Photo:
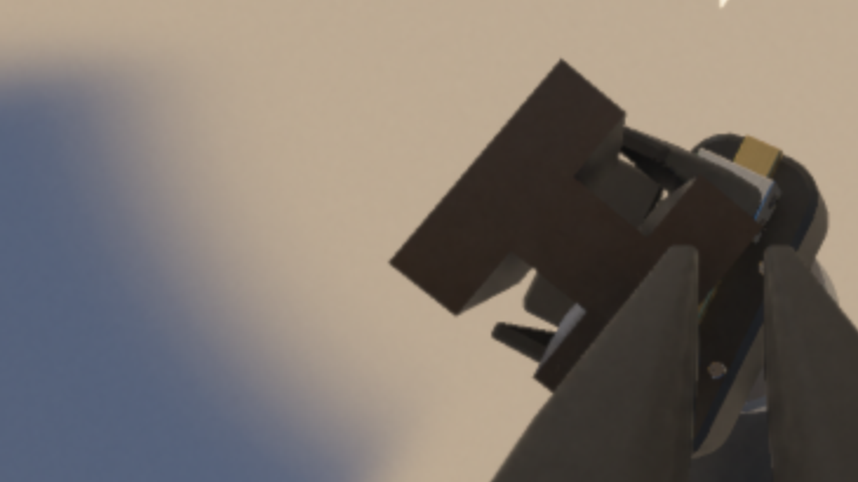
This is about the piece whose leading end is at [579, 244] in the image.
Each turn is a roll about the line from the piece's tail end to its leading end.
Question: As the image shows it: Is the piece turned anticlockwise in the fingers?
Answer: no

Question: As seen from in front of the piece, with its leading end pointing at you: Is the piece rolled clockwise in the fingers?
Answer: yes

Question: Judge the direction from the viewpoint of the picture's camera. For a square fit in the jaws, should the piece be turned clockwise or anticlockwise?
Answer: anticlockwise
